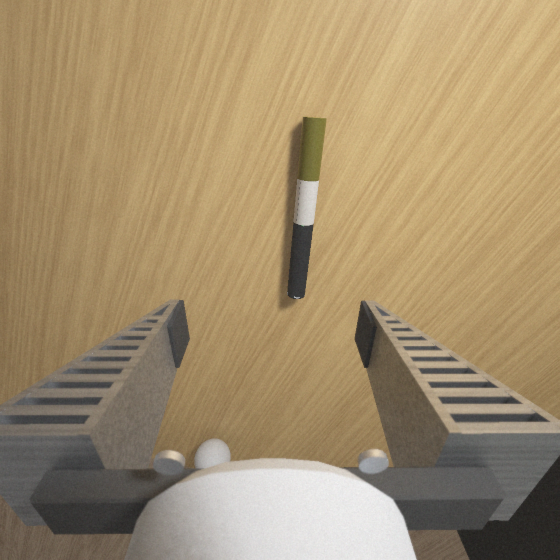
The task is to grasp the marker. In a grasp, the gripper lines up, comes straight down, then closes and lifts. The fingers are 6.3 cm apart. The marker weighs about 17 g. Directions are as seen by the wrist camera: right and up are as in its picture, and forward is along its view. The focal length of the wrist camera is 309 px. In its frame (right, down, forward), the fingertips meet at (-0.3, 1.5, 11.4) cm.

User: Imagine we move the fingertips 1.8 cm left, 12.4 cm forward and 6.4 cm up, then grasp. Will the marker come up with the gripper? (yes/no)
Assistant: no

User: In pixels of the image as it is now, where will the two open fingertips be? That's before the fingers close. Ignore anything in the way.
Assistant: (212, 216) and (293, 217)

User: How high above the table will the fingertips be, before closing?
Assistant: 0.9 cm

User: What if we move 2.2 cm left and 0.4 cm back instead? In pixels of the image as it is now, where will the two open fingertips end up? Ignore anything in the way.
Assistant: (120, 321) and (297, 321)

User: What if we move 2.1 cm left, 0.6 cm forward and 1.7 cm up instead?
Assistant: (136, 273) and (299, 274)

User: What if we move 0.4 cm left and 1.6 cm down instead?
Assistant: (177, 364) and (347, 364)

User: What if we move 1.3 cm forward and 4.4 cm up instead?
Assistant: (196, 207) and (349, 209)

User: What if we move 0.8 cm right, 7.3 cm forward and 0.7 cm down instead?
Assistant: (236, 316) and (339, 316)

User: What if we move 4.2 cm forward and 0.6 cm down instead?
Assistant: (212, 321) and (336, 321)

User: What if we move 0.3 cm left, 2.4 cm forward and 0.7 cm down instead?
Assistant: (197, 328) and (338, 328)

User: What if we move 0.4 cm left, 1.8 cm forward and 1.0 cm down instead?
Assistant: (191, 338) and (338, 338)
